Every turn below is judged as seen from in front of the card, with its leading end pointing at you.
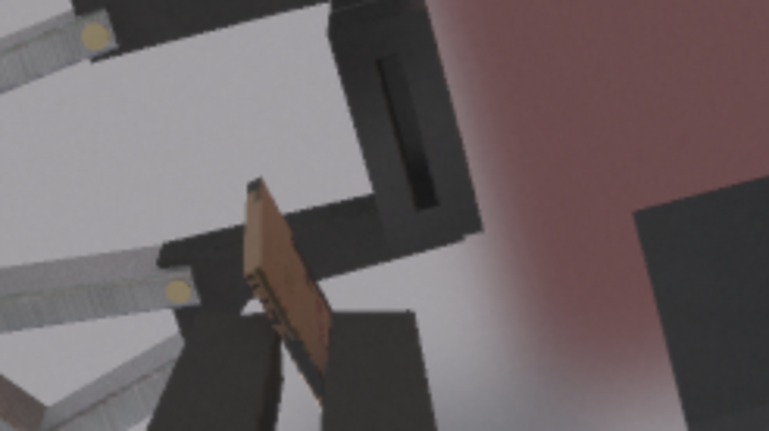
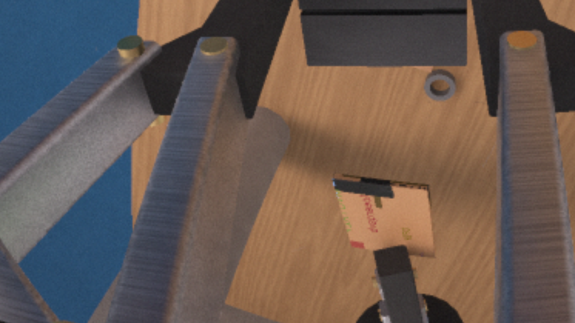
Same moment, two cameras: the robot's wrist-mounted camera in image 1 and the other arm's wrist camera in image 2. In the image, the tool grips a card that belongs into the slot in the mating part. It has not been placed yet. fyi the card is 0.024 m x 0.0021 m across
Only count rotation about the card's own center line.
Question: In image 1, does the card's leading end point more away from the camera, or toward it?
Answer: away
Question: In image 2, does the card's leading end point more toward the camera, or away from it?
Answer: toward
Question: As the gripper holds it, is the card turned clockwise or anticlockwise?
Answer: clockwise
